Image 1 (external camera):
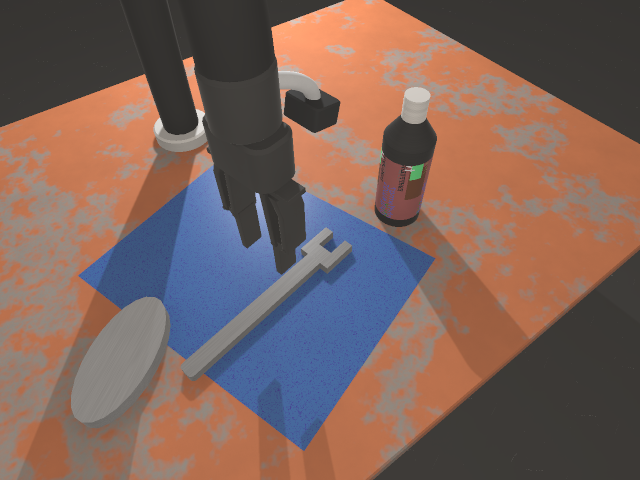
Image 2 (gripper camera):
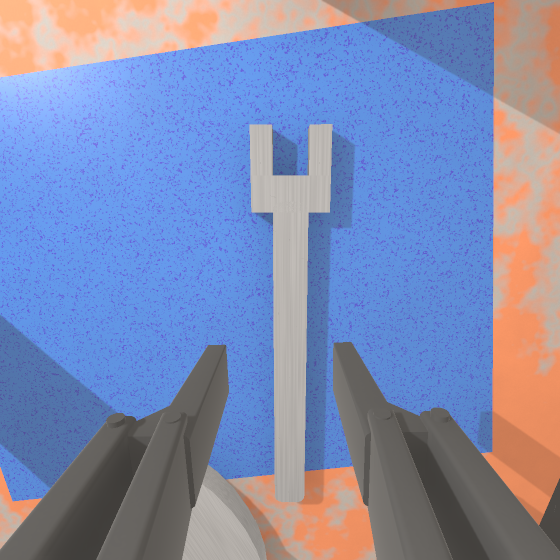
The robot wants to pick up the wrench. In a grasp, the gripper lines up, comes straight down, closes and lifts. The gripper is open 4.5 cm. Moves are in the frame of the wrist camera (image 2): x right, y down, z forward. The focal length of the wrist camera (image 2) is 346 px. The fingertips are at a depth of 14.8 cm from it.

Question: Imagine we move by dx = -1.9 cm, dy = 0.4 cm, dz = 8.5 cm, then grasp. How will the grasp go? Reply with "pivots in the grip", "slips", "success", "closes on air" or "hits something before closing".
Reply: hits something before closing
